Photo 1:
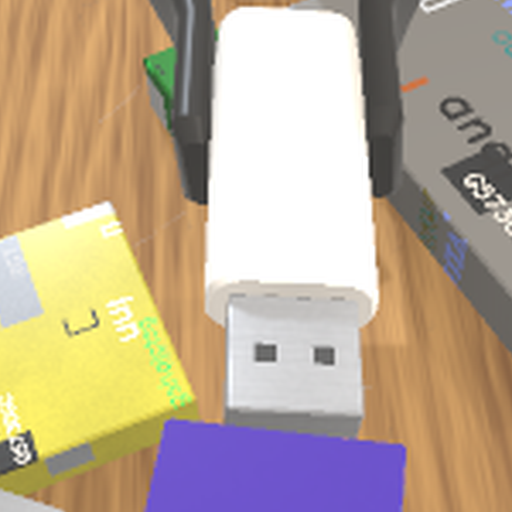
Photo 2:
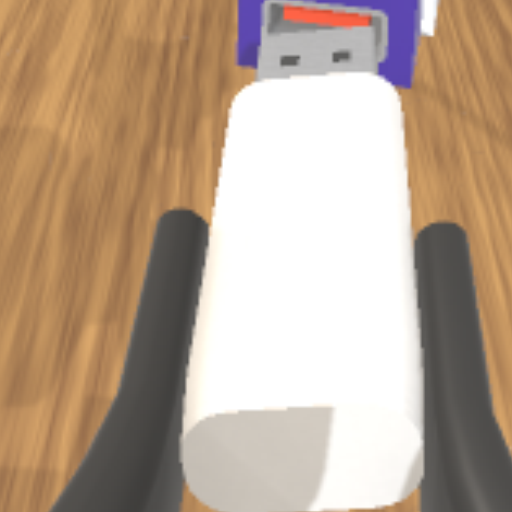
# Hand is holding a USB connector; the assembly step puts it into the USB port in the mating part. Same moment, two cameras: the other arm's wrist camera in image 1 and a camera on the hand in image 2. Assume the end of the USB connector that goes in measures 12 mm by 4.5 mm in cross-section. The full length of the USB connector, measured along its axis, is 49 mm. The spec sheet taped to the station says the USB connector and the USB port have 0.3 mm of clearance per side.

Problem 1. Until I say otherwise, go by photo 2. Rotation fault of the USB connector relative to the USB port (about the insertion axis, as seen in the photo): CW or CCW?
CCW

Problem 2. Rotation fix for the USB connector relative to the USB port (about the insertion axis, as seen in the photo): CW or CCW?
CW

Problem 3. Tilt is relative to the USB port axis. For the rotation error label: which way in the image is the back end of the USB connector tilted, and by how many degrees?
Right, 9°

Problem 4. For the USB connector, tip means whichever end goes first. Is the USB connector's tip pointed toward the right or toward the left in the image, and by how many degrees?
Toward the left, 9°

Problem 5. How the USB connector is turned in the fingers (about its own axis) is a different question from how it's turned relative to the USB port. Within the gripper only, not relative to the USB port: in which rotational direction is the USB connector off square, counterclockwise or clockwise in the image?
Counterclockwise
